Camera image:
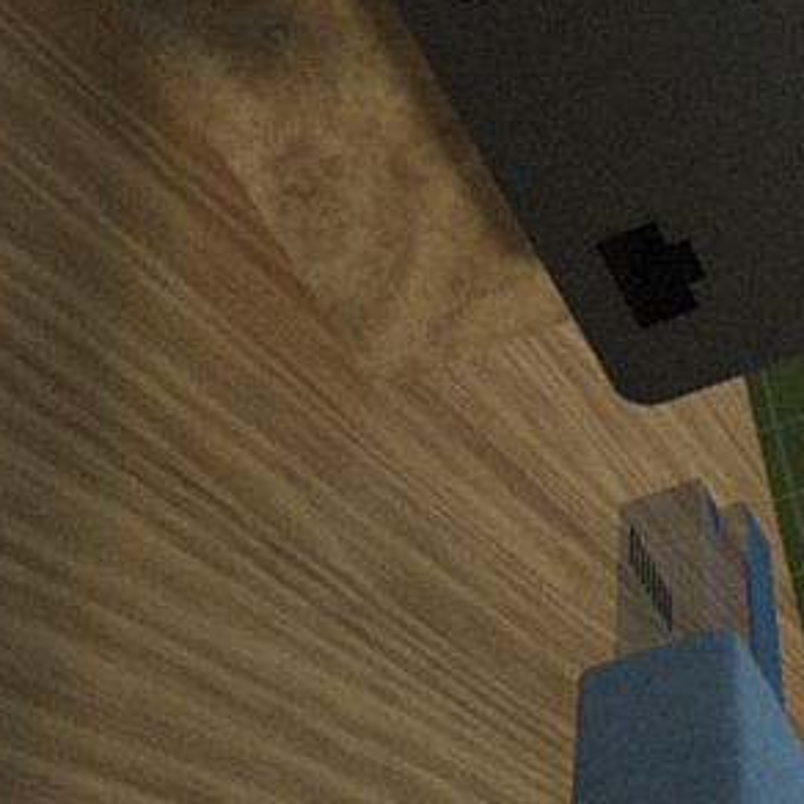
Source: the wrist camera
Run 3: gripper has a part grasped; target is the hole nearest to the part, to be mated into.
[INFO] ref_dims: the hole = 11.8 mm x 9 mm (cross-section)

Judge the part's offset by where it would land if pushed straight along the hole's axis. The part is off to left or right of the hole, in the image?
Right

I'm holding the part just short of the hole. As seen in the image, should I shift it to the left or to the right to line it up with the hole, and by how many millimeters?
To the left, 3 mm

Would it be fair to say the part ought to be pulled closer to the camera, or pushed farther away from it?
pushed

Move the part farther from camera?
Yes

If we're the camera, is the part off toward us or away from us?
toward us
